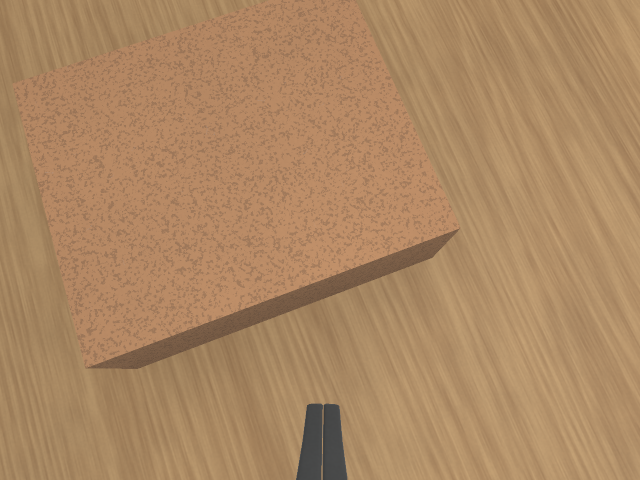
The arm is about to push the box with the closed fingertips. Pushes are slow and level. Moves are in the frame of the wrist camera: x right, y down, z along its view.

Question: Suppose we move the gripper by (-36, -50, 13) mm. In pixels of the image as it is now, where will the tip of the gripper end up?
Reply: (195, 224)

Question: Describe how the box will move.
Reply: It slides, and turns clockwise by about 20° (seen from above).

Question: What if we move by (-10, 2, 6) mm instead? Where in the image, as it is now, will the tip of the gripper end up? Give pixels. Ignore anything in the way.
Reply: (284, 414)

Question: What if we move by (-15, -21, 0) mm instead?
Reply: (266, 333)

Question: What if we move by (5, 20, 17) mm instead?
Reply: (340, 463)

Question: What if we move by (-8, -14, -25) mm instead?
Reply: (286, 390)

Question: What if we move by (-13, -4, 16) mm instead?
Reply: (278, 381)
